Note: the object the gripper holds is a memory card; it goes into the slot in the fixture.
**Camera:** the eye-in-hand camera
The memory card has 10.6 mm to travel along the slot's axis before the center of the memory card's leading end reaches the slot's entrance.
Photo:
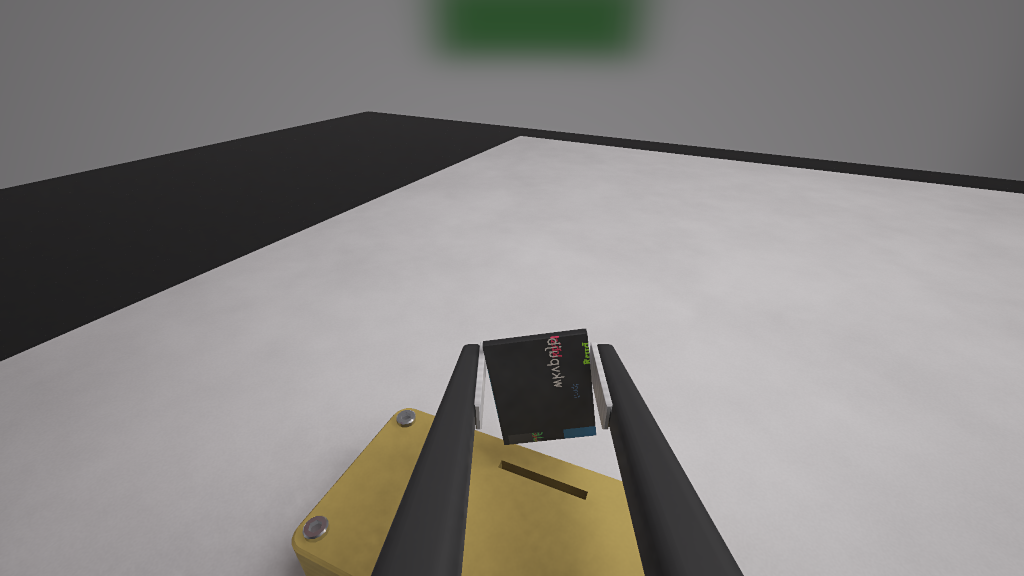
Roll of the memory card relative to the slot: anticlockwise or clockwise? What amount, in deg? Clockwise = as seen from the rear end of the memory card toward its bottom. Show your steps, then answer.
Across its bottom, its midline runs from [504, 442] to [595, 432]
Matched to the slot, that would run from [508, 429] to [595, 447]
So it's rolled about 23° anticlockwise
Answer: 23 degrees anticlockwise
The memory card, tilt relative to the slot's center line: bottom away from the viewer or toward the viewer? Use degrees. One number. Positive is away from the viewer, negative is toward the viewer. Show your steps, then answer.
If it were straight, the memory card would be seen about 40° from end-on
It's seen about 43° from end-on
Its rear end leans 43 - 40 = 3° away from the viewer, so its bottom points toward the viewer
Answer: -3
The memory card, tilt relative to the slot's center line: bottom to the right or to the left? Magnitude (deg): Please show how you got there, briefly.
Bottom at [549, 437]
30 mm back along its center line: [535, 343]
If it were straight, that would be at [555, 347]
The difference has a component of 21.0 px to the left
At about 4.4 px/mm, that's 21.0 / 4.4 = 4.8 mm
Its rear end leans asin(4.8 / 30) = 9° that way, so its bottom points to the right
Answer: 9 degrees right
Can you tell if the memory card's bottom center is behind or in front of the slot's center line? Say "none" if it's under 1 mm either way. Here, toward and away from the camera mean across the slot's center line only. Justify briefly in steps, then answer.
Bottom at [549, 437], slot at [541, 479]
Gap along the axis ≈ 10.6 mm
Pushed straight in, it lands at [548, 464]
Its miss has a component of 15.8 px away from the viewer
Scale that way ≈ 3.24 px/mm
Offset = 15.8 / 3.24 = 4.9 mm
Answer: behind
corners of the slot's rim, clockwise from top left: [501, 460], [588, 491], [585, 500], [497, 467]
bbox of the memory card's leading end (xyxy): [504, 429, 596, 445]
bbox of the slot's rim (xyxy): [497, 460, 588, 500]
